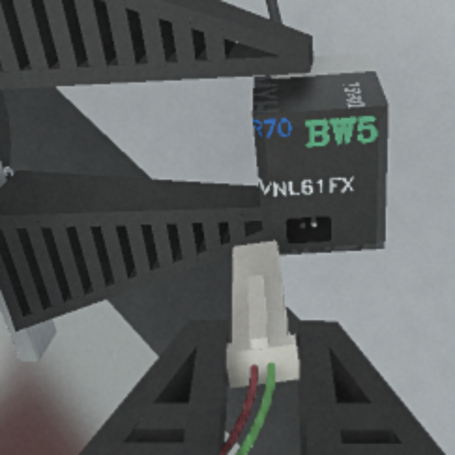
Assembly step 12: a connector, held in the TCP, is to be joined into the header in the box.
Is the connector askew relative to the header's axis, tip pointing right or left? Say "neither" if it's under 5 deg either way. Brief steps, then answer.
Tip at [256, 255]
20 mm back along its center line: [260, 323]
If it were straight, that would be at [255, 341]
The difference has a component of 6.5 px right
At about 7.53 px/mm, that's 6.5 / 7.53 = 0.9 mm
Its tail end leans asin(0.9 / 20) = 3° that way, so its tip points left
Final answer: neither

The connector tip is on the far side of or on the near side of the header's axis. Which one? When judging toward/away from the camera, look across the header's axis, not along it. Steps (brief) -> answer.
Tip at [256, 255], header at [309, 230]
Gap along the axis ≈ 10.3 mm
Pushed straight in, it lands at [257, 220]
Its miss has a component of 11.5 px to the near side
Scale that way ≈ 4.88 px/mm
Offset = 11.5 / 4.88 = 2.4 mm
Final answer: Near side

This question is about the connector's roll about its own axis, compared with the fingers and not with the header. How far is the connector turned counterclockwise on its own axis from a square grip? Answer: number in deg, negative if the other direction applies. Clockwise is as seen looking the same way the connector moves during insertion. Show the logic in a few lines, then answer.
Across its tip, its midline runs from [235, 258] to [278, 252]
Square in the fingers, that would run from [234, 255] to [278, 255]
So it's rolled about 8° counterclockwise
Final answer: 8

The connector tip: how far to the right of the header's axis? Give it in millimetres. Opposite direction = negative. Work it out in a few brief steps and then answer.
Tip at [256, 255], header at [309, 230]
Gap along the axis ≈ 10.3 mm
Pushed straight in, it lands at [257, 220]
Its miss has a component of 51.1 px left
Scale that way ≈ 5.81 px/mm
Offset = 51.1 / 5.81 = 8.8 mm
Final answer: -8.8

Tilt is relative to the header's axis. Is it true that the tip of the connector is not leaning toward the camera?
Yes

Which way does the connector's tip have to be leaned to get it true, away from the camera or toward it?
Toward

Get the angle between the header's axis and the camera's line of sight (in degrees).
33 deg

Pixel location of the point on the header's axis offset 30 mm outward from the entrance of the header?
[321, 351]

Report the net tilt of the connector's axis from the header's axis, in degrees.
9 deg
